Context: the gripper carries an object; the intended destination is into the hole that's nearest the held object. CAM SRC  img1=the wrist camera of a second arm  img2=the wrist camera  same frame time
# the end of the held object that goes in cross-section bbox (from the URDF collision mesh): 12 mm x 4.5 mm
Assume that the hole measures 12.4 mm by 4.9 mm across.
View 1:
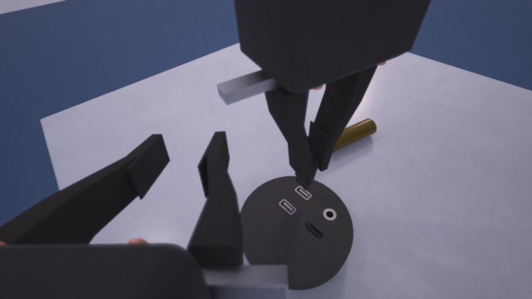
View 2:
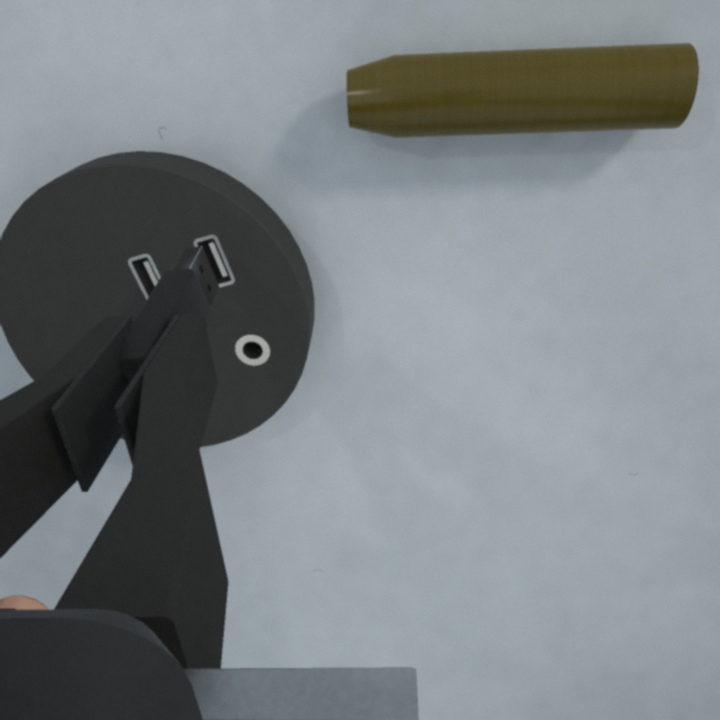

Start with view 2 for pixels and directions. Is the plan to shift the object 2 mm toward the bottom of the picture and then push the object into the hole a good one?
No. Swing the object's tail end 3° right and 10° toward the top of the picture, pivoting on its tip. Roll it 4° counterclockwise, as seen from its tail end. Then make that move, and push it straight in.

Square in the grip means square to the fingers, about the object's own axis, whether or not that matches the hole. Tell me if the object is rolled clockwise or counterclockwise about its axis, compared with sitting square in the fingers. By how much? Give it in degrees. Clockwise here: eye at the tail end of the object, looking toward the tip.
9° counterclockwise

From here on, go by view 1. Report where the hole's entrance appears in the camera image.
(303, 192)

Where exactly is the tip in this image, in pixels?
(302, 184)

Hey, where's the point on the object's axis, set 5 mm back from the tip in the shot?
(302, 181)

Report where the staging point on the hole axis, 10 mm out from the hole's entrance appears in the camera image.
(304, 185)

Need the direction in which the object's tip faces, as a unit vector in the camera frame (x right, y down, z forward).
[0.02, 0.55, 0.83]

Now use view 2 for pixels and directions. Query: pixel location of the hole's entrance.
(214, 261)

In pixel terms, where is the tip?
(203, 267)

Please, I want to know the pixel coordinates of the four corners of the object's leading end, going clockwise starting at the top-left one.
(185, 248), (202, 245), (220, 286), (203, 289)

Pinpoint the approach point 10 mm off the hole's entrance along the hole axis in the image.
(205, 276)

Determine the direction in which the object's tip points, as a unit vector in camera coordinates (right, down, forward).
[0.08, -0.63, 0.77]

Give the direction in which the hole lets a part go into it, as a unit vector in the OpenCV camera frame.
[0.03, -0.50, 0.87]

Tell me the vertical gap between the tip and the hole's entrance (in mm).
10

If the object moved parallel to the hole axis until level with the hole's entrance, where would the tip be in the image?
(212, 253)

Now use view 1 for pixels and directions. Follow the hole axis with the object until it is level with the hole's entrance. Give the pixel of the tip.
(301, 190)

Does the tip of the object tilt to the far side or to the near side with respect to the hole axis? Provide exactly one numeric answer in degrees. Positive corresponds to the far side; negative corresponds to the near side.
9

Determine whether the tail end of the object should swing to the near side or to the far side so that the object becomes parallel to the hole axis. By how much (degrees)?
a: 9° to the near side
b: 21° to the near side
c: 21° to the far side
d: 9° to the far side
d
